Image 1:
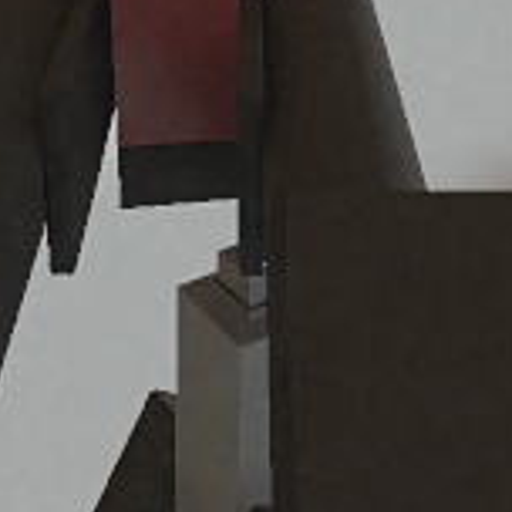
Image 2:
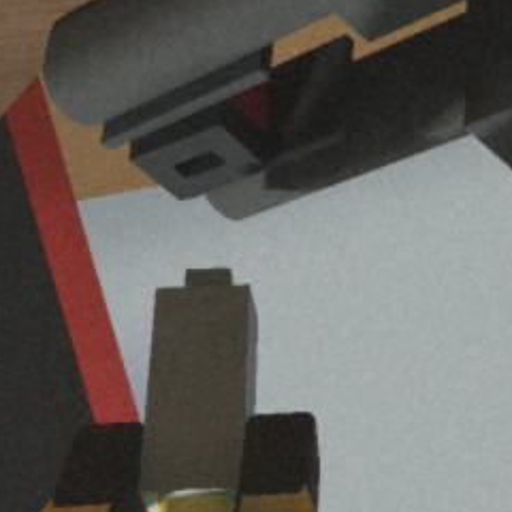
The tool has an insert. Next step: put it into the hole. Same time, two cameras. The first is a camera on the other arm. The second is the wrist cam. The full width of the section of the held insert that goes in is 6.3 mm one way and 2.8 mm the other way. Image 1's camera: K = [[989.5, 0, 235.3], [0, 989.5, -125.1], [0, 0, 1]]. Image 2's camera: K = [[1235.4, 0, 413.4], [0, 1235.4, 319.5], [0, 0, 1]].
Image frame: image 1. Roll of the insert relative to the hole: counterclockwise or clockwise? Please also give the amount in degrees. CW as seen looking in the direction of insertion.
26 degrees clockwise
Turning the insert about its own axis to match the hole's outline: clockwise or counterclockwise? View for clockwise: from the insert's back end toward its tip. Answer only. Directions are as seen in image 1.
Counterclockwise
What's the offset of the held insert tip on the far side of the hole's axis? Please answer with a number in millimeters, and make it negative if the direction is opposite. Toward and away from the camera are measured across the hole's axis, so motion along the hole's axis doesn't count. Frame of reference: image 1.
3.6
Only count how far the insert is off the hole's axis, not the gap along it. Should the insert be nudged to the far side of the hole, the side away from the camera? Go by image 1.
No
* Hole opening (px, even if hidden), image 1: [175, 166]
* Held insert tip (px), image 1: [243, 260]
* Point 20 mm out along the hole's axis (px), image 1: [181, 342]
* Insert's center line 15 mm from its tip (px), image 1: [241, 383]
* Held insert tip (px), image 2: [210, 273]
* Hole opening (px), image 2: [199, 164]
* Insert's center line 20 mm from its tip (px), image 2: [202, 402]
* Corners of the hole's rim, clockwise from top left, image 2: [171, 166], [212, 150], [227, 163], [186, 178]
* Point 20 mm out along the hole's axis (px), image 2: [194, 289]
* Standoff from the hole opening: 13.0 mm
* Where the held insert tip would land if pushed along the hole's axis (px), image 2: [212, 196]
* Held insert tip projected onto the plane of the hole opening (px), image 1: [241, 147]
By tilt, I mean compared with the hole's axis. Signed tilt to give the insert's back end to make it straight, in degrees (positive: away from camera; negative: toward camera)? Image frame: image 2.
+2°
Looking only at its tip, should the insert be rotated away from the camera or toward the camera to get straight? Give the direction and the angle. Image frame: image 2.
Toward the camera, 2°
